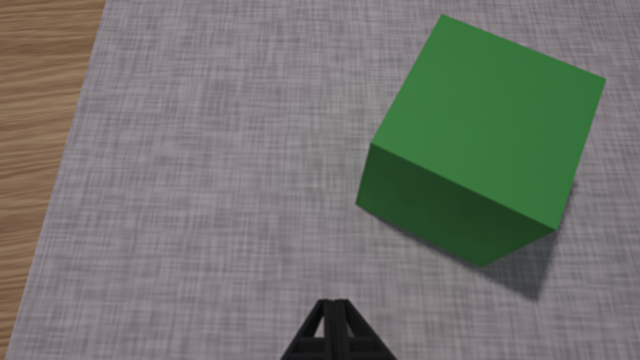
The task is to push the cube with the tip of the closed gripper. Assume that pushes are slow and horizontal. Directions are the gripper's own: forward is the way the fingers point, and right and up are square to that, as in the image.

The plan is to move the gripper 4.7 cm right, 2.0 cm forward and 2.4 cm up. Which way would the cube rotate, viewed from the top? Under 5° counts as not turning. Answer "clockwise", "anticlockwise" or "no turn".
anticlockwise

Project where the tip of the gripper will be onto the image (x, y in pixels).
(459, 217)

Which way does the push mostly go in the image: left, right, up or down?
right

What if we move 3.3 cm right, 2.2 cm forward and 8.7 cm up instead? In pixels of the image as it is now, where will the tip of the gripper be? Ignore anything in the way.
(433, 34)

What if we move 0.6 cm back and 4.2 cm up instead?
(335, 196)
